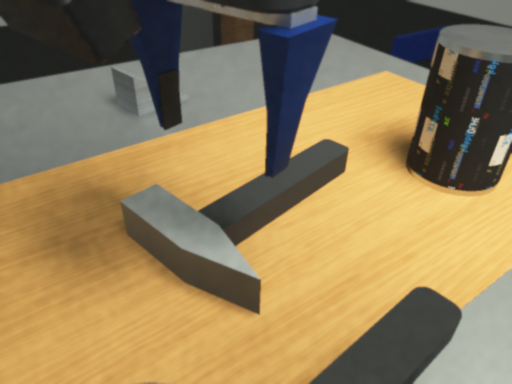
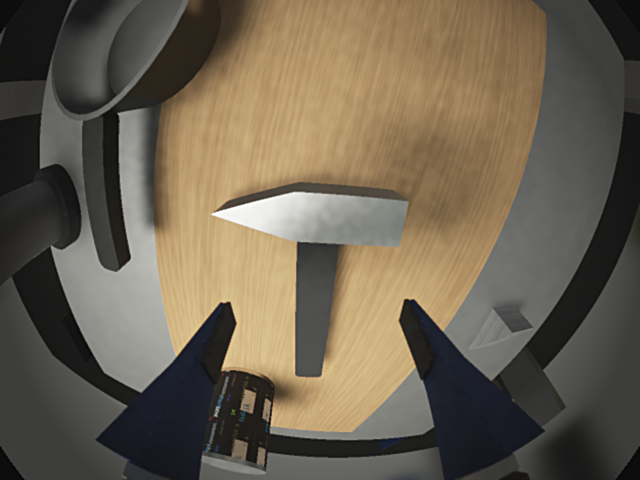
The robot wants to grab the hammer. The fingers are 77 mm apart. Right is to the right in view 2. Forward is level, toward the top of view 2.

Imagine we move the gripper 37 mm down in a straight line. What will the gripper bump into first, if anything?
Nothing
